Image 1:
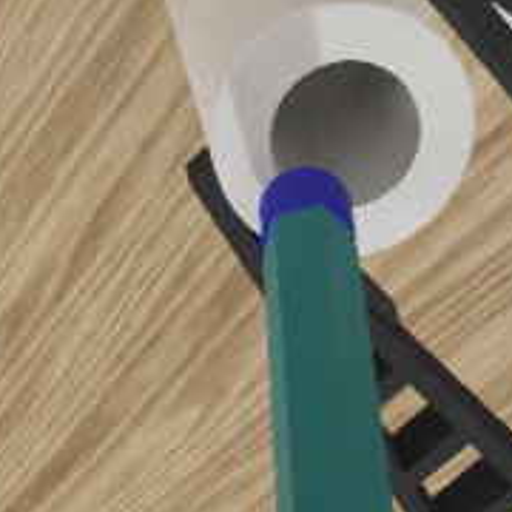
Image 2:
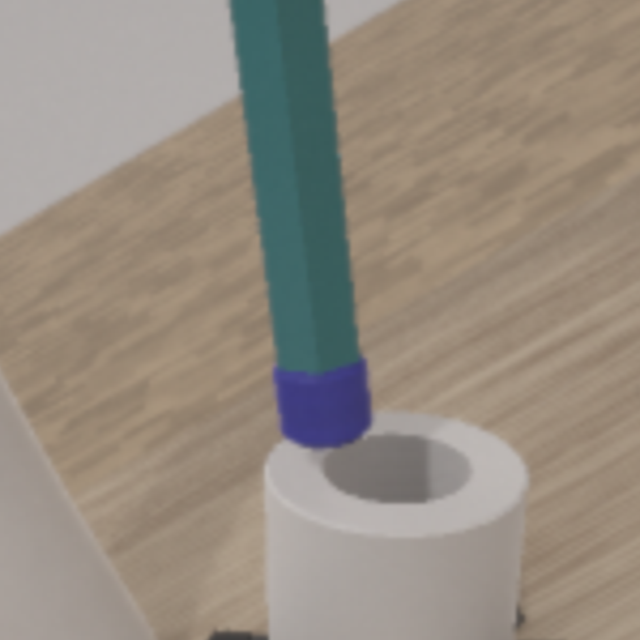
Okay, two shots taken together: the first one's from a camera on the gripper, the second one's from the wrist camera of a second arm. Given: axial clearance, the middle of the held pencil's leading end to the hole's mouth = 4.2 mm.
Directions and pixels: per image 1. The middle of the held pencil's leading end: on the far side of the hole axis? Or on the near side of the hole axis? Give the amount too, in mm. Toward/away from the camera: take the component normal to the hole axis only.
far side, 3.4 mm
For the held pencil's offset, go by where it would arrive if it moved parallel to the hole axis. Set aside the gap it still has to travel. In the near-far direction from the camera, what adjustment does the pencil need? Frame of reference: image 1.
Move it nearer the camera.
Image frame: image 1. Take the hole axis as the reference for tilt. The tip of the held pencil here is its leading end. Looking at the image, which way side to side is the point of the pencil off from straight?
Right
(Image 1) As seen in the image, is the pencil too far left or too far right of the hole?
Too far left
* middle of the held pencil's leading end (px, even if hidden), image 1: [305, 205]
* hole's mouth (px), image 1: [346, 136]
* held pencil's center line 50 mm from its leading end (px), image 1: [331, 481]
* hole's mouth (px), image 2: [396, 467]
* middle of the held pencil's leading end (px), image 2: [327, 434]
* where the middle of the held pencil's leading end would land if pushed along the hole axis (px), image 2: [327, 468]
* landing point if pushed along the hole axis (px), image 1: [299, 189]
